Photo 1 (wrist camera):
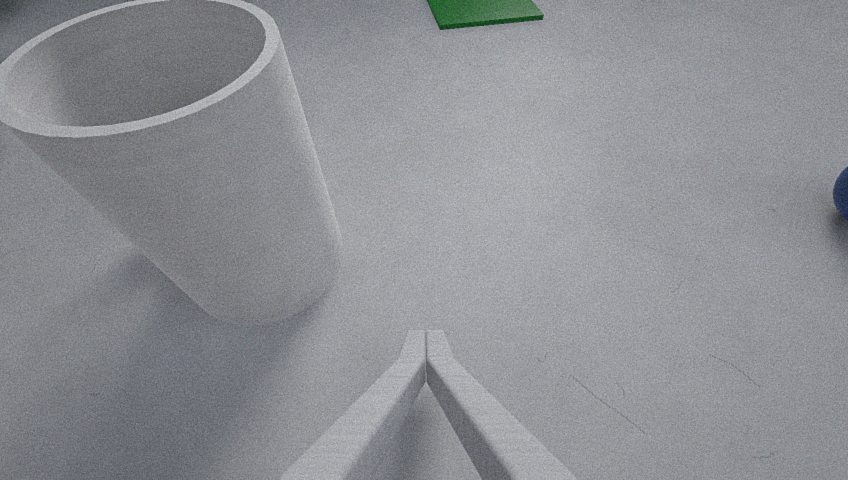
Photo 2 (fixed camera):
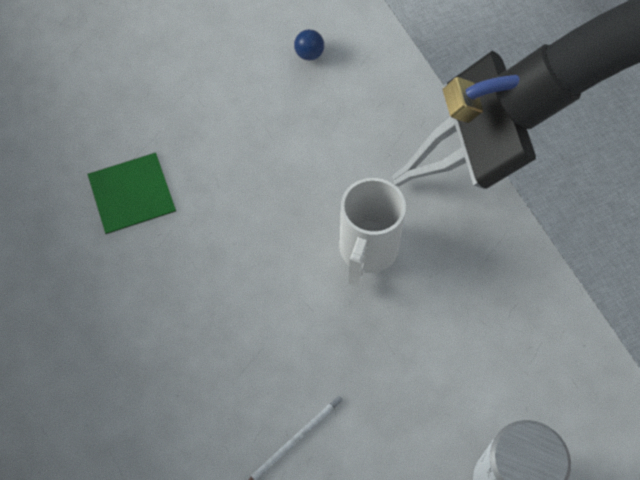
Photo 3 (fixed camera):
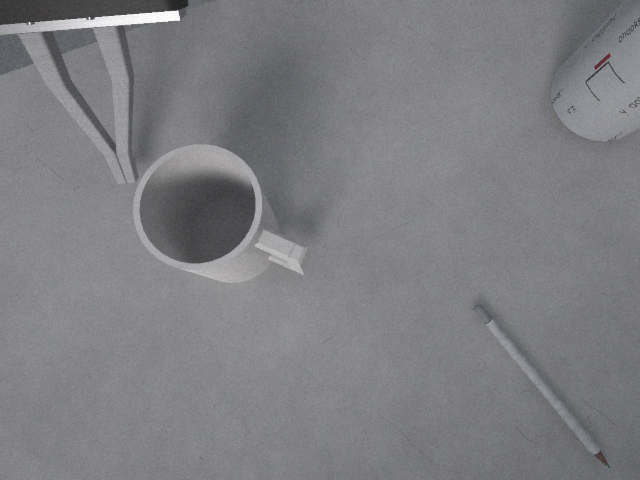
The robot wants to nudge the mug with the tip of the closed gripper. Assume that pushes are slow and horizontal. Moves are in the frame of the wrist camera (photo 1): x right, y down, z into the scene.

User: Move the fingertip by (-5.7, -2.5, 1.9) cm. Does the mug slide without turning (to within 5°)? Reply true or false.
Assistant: true

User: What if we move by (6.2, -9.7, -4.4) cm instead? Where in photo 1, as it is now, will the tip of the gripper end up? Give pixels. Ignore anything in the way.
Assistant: (671, 3)

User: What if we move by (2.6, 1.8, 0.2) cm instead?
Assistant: (495, 387)

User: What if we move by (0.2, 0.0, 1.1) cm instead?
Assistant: (429, 333)
